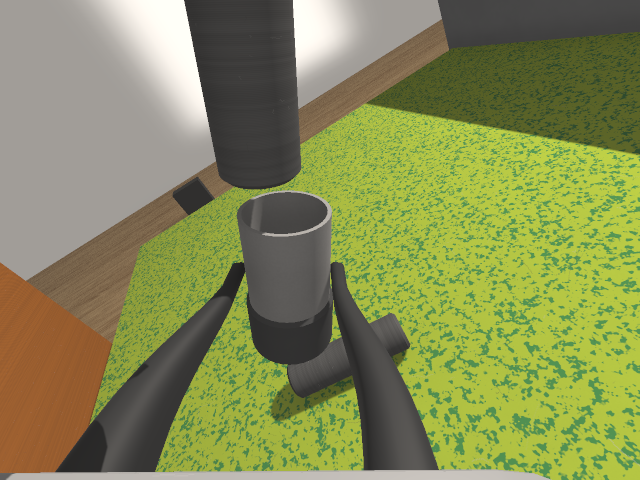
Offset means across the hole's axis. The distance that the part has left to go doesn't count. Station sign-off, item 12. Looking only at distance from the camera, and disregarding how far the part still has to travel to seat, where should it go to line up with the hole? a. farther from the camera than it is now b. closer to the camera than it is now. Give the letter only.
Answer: b

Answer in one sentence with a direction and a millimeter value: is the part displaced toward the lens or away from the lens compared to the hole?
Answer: It is displaced 1.8 mm away from the lens.

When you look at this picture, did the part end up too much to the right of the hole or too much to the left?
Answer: left

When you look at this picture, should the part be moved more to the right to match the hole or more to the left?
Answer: right
